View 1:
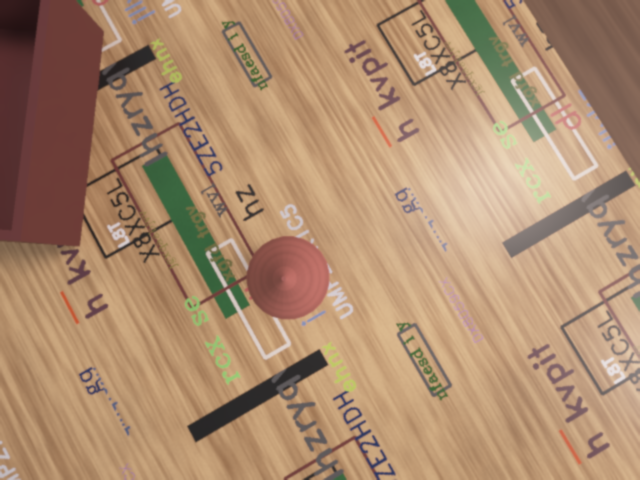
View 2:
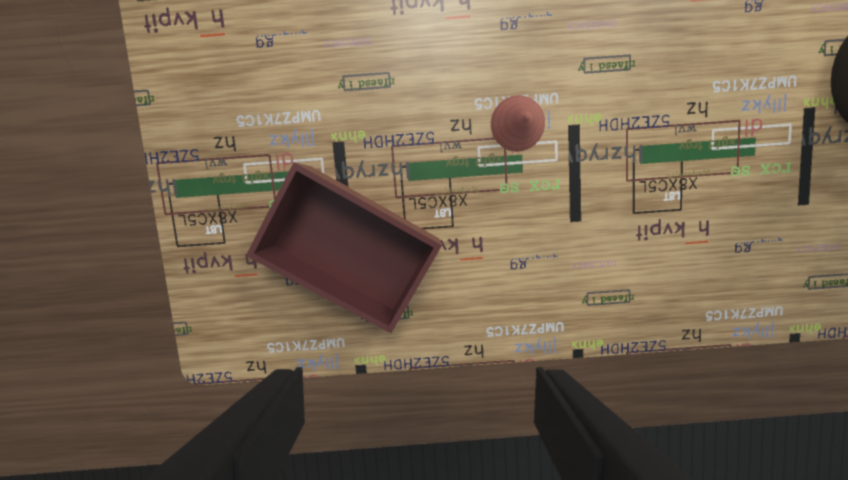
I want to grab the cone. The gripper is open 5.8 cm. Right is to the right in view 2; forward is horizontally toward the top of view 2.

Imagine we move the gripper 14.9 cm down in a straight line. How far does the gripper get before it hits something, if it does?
All the way
